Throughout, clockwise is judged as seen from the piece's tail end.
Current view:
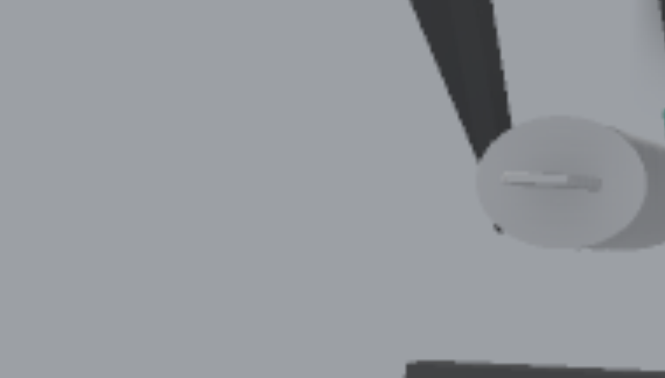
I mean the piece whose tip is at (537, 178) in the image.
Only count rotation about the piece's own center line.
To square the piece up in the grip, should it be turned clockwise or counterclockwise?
Clockwise
